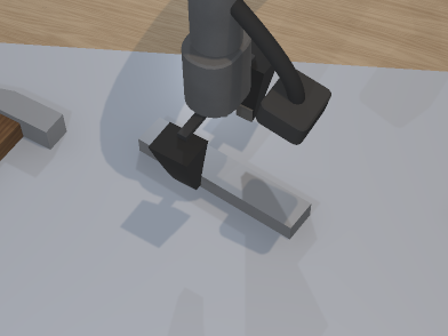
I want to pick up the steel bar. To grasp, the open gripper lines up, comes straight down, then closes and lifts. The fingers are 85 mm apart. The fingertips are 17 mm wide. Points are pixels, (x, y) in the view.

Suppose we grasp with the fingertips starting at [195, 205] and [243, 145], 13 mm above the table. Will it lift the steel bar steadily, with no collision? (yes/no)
yes
